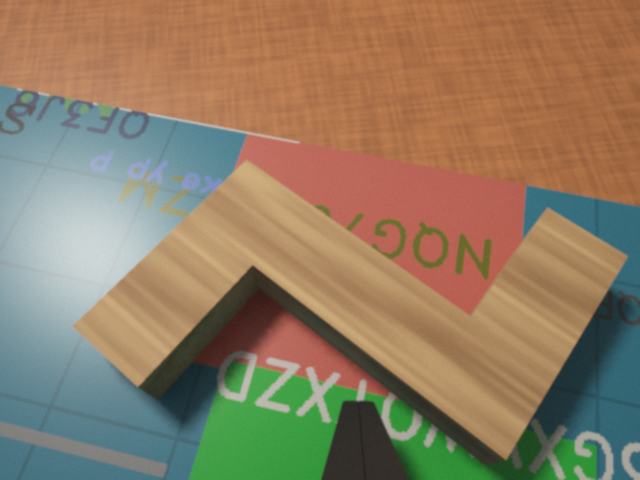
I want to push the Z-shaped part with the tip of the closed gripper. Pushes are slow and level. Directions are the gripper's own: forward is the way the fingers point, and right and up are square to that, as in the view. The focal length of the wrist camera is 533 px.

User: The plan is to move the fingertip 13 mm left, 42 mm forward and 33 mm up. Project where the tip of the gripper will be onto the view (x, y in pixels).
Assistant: (312, 230)

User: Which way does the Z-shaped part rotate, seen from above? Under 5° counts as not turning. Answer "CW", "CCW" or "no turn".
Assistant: CW

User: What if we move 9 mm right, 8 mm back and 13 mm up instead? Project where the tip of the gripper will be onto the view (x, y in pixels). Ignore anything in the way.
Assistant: (400, 396)

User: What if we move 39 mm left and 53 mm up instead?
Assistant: (188, 225)
